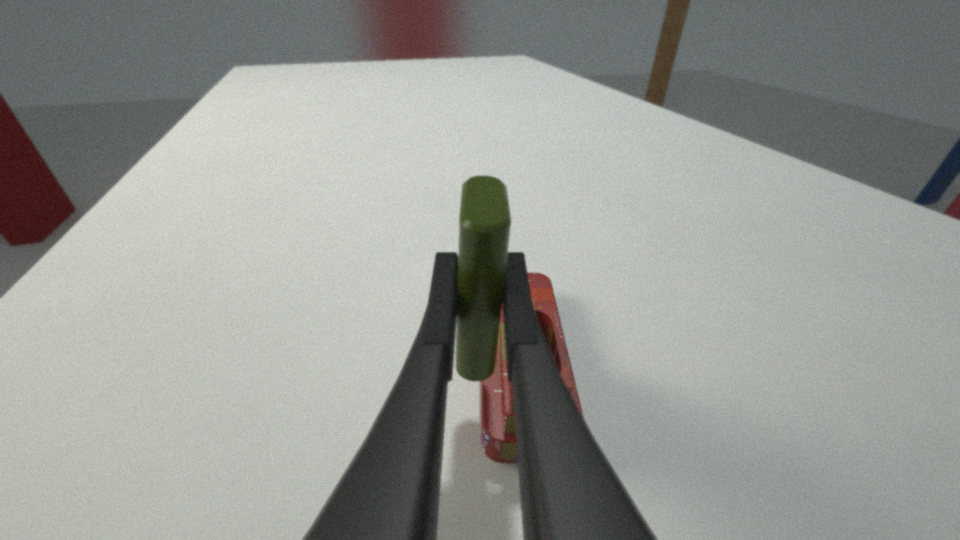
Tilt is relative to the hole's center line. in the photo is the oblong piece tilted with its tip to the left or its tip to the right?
left

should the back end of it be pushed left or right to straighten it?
left

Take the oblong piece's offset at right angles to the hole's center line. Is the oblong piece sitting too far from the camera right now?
No

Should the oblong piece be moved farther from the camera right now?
Yes

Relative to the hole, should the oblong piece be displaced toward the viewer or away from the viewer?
Away from the viewer

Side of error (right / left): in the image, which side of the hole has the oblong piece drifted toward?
Left

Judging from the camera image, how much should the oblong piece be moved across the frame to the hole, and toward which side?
20.1 mm toward the right
